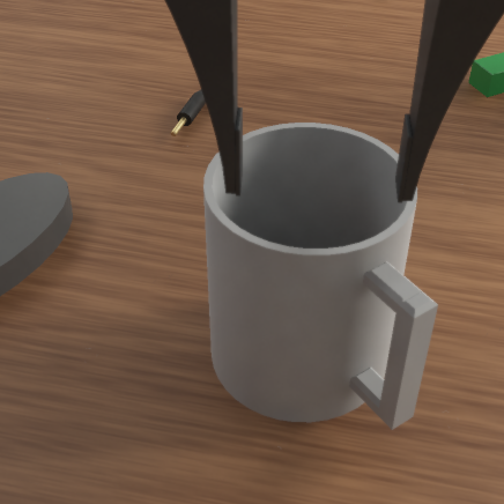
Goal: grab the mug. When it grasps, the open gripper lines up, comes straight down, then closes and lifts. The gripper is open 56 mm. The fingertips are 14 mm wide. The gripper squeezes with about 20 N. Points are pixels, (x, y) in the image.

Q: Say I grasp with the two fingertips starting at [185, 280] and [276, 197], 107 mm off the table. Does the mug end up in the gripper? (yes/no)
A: no
